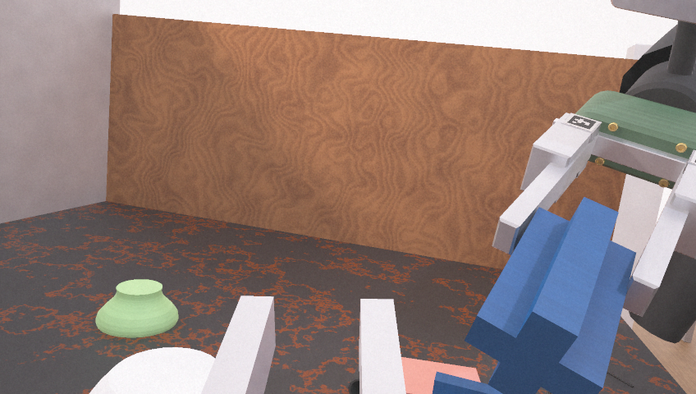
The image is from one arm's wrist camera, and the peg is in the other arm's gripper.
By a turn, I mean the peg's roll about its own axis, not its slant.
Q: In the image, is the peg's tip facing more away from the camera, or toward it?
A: Toward
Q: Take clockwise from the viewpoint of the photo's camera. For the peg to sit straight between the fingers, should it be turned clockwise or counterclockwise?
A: Counterclockwise
